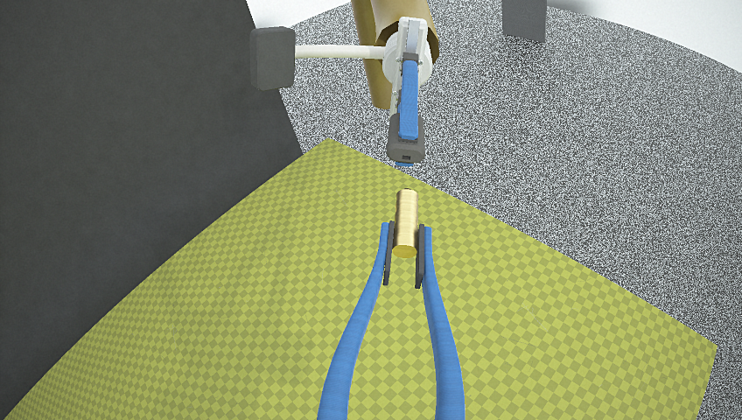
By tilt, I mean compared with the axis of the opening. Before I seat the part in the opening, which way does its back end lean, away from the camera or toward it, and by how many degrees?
Toward the camera, by 2 degrees.

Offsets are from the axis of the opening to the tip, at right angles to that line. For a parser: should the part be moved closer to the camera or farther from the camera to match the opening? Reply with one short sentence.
It should be moved closer to the camera.

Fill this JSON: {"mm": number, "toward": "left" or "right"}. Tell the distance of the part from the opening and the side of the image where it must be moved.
{"mm": 1.3, "toward": "left"}

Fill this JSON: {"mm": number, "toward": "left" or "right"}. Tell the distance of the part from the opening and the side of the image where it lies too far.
{"mm": 1.3, "toward": "right"}
